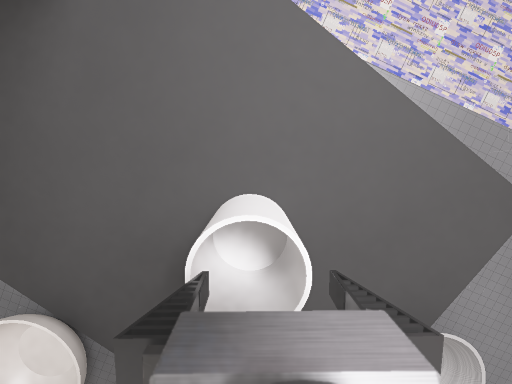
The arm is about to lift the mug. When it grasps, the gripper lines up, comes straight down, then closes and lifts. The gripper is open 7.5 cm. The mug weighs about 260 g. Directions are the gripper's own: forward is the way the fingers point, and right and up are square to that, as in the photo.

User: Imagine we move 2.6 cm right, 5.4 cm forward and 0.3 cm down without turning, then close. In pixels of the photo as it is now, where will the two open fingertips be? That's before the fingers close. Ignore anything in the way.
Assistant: [251, 255] and [342, 255]

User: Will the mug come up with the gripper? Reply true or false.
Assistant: true
